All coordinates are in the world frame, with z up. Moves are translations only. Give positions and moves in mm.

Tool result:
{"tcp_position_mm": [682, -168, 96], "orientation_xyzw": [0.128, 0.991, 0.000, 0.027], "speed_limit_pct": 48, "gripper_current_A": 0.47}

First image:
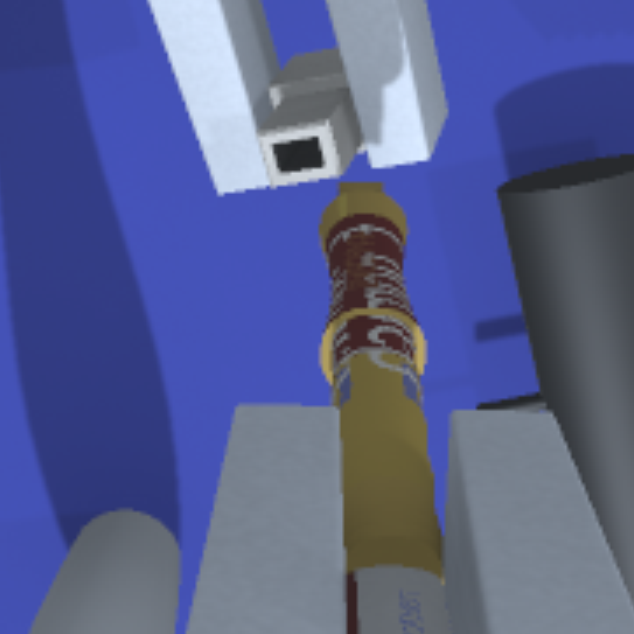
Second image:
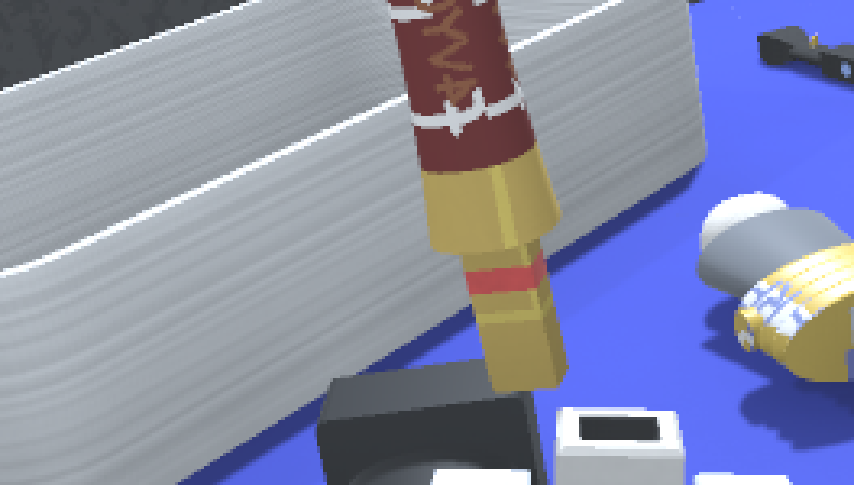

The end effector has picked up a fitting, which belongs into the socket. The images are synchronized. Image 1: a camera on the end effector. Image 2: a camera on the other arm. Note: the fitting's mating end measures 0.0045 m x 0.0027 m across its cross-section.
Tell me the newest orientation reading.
[0.128, 0.991, 0.000, 0.027]
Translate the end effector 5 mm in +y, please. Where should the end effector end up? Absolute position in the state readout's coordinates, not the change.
[682, -163, 96]
